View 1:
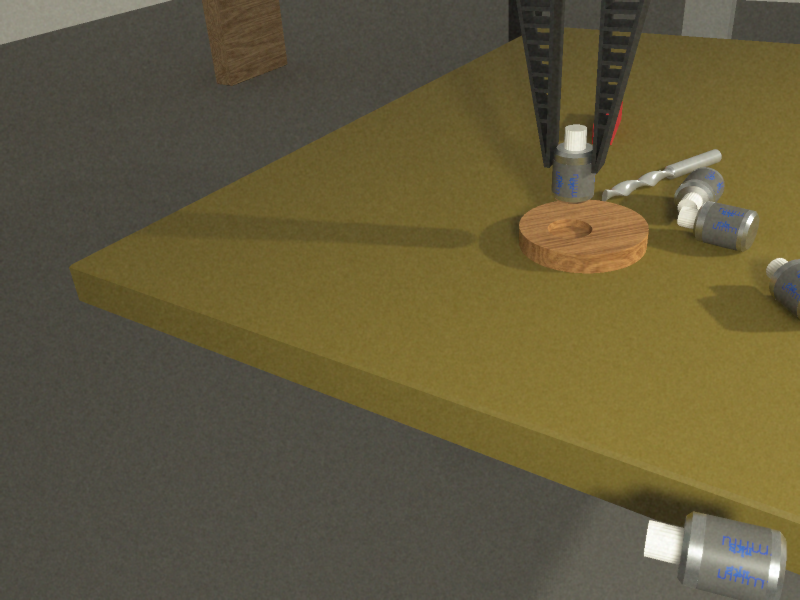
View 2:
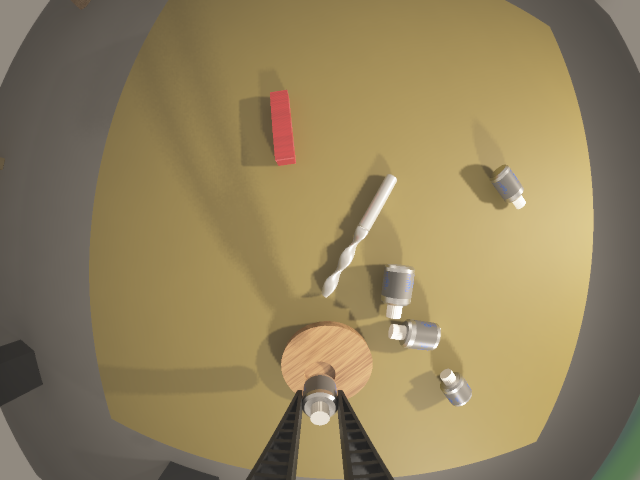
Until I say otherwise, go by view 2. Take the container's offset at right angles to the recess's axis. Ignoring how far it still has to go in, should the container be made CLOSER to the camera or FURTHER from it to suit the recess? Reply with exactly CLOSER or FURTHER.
FURTHER
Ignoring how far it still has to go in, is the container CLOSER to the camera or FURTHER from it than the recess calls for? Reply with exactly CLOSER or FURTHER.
CLOSER
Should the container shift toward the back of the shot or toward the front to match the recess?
Toward the back
